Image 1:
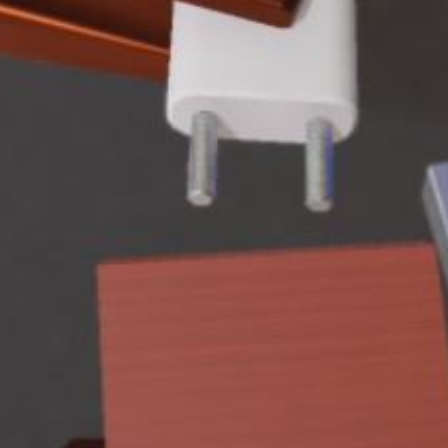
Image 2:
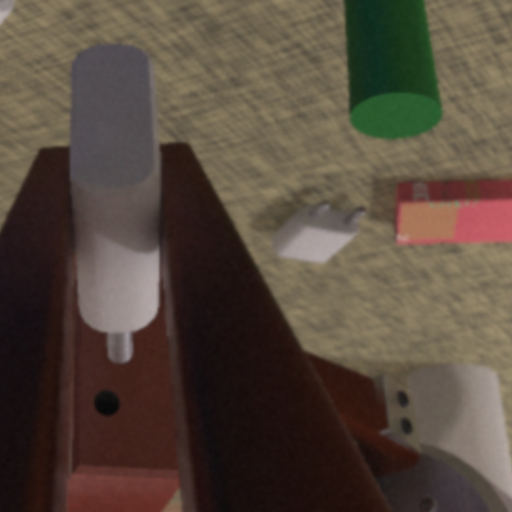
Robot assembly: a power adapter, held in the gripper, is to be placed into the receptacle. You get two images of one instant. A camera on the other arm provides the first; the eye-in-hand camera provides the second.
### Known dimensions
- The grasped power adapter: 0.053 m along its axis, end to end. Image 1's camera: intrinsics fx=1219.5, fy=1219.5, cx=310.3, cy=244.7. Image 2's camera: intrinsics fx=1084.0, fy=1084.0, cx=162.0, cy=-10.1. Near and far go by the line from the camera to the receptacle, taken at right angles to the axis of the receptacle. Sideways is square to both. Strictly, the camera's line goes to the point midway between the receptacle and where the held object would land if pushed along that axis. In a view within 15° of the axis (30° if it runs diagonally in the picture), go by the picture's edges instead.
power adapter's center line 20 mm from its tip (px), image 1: [262, 102]

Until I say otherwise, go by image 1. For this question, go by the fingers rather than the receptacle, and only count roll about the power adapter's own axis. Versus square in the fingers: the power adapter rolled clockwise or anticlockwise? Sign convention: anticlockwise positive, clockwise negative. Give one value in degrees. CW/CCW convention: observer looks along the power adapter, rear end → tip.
0.0
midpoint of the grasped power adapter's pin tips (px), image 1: [260, 202]
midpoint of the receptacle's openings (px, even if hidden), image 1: [244, 276]
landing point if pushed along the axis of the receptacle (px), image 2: [105, 336]
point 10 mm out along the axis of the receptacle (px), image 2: [117, 330]
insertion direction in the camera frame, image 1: [0.09, 0.96, -0.28]
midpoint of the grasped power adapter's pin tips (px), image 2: [118, 307]
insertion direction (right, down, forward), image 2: [-0.24, 0.67, 0.70]

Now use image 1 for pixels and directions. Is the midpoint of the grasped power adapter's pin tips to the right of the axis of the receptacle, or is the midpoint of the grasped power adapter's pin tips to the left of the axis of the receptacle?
right

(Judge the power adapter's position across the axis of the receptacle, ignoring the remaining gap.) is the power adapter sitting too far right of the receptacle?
yes
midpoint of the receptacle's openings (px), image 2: [106, 353]
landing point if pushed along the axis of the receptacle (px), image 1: [266, 275]

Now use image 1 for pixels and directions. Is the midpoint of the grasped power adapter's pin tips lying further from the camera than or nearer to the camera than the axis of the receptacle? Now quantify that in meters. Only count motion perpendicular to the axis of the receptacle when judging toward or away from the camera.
0.0005 m further

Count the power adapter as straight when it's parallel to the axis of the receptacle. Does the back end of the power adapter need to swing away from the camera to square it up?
No

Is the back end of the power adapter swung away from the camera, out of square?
Yes

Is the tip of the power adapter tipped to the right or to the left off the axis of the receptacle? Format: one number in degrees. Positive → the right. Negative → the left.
-5.4

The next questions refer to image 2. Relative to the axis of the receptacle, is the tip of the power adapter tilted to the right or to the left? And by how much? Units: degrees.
14.7° right

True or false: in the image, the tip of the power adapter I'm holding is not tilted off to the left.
True
